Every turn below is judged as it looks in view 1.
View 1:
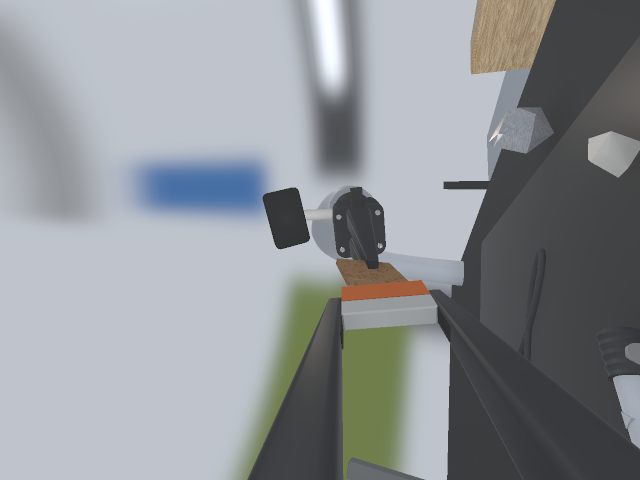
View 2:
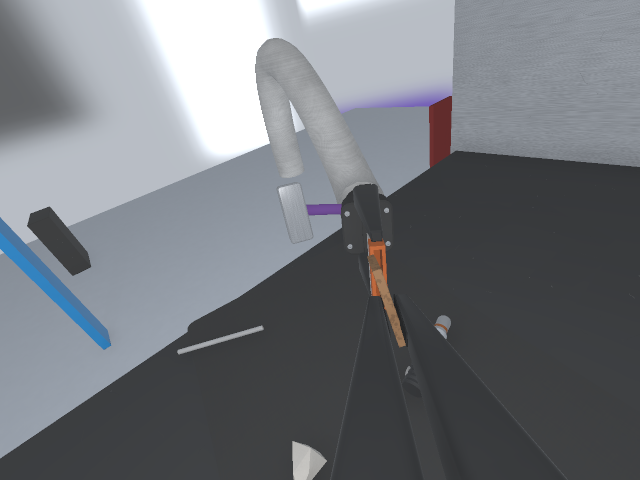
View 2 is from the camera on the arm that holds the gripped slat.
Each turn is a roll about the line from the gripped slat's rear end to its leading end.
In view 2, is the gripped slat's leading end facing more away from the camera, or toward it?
Away

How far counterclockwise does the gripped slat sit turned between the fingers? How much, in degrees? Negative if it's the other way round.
-14.7

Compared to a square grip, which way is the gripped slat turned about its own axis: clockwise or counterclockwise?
Clockwise
